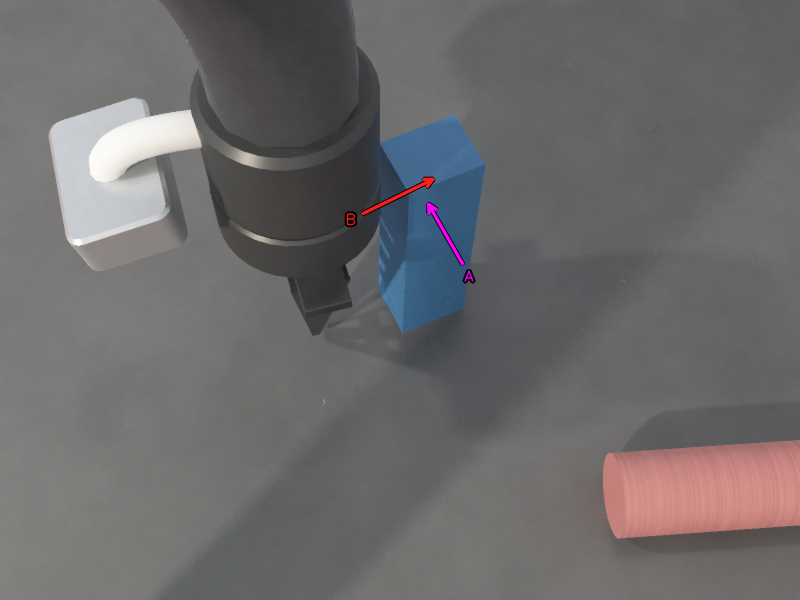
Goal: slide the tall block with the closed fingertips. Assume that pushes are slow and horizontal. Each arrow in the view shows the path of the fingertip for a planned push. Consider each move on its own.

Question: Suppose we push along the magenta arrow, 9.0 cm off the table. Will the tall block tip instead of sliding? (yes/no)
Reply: yes

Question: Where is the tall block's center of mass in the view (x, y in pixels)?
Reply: [426, 234]

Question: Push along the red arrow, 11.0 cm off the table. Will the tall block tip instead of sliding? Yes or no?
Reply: Yes
